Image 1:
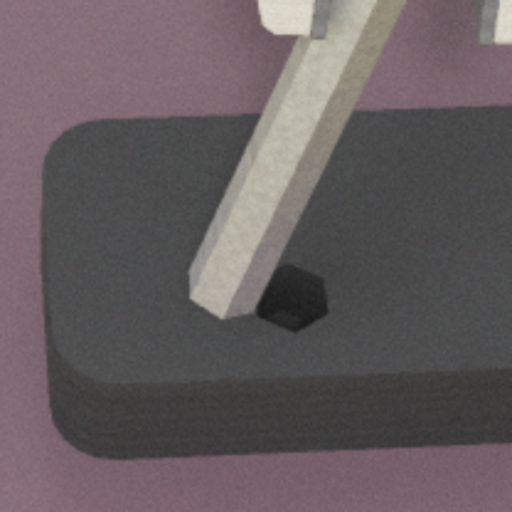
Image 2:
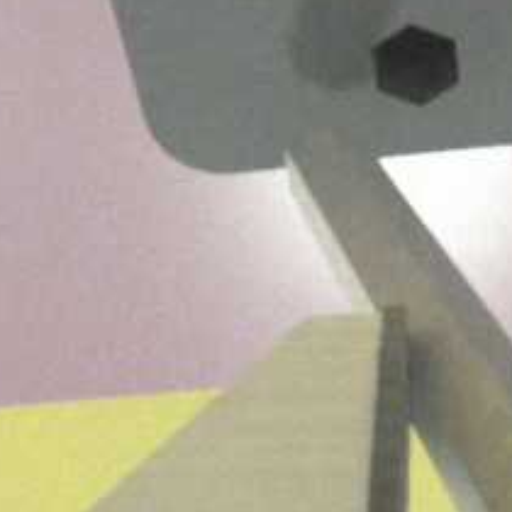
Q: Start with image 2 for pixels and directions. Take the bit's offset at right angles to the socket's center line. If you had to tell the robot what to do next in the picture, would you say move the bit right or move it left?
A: I'd say move it right.
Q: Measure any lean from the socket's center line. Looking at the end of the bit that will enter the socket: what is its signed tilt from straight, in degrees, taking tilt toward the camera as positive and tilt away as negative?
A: -15.3°
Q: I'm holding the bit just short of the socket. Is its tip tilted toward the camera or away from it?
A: Away from the camera.
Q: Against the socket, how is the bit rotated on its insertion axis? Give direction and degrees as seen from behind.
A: Clockwise 5.1°
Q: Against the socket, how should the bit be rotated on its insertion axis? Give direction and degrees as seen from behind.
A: Anticlockwise 5.1°
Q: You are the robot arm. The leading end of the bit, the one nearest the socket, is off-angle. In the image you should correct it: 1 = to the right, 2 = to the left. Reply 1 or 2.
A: 1
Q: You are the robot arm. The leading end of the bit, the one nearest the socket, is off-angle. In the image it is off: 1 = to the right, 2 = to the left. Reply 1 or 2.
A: 2
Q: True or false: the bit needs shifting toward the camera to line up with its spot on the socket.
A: True
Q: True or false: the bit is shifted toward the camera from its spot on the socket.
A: False
